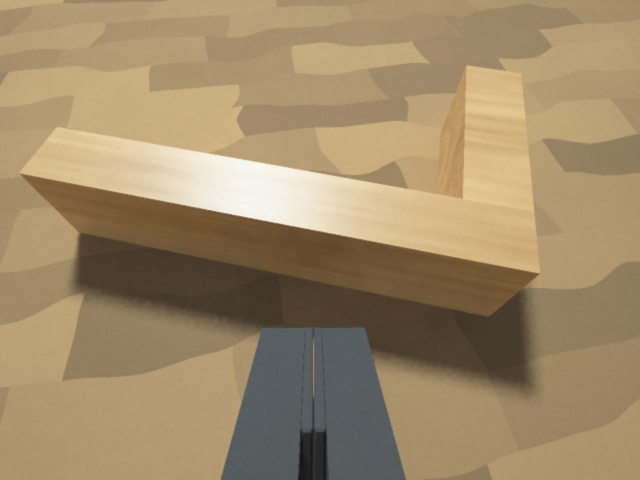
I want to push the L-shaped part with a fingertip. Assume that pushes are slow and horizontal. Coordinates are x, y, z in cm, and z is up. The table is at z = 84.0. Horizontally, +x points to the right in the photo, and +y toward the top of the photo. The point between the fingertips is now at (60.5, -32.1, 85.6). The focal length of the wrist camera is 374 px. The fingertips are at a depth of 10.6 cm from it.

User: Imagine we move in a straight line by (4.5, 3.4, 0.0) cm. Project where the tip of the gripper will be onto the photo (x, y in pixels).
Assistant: (449, 245)

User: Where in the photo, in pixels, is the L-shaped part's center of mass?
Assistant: (341, 203)

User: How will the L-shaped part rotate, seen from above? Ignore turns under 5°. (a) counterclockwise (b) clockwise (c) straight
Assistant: a
